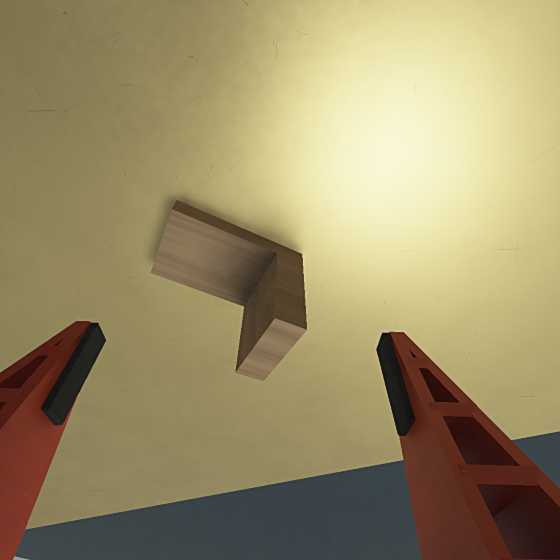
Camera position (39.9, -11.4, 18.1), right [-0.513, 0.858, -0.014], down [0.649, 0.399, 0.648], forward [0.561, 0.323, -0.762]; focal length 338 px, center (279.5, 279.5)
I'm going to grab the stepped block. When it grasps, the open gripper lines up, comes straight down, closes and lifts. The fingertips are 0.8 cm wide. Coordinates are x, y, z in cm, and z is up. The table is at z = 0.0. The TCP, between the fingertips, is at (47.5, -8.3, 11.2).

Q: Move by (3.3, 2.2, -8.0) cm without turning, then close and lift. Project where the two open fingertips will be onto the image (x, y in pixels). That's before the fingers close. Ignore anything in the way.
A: (188, 269) and (339, 275)

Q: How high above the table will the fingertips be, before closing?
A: 3.2 cm

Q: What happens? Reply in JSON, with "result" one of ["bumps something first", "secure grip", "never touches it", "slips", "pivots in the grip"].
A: {"result": "secure grip"}

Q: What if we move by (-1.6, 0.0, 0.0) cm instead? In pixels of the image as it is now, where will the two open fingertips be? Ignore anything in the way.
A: (115, 299) and (415, 310)

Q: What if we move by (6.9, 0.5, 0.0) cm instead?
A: (79, 425) and (279, 431)

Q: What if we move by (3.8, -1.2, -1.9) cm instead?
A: (71, 337) and (283, 344)

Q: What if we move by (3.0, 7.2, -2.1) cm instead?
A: (263, 386) and (442, 392)

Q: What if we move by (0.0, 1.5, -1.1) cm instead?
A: (158, 322) and (403, 330)

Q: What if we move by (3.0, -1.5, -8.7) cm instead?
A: (128, 230) and (287, 236)
